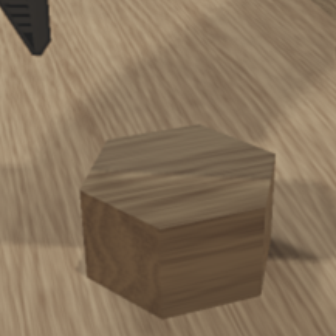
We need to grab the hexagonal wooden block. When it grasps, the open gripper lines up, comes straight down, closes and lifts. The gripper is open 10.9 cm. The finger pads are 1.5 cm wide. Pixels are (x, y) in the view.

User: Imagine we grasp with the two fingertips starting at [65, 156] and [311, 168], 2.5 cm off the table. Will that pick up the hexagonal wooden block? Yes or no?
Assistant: No
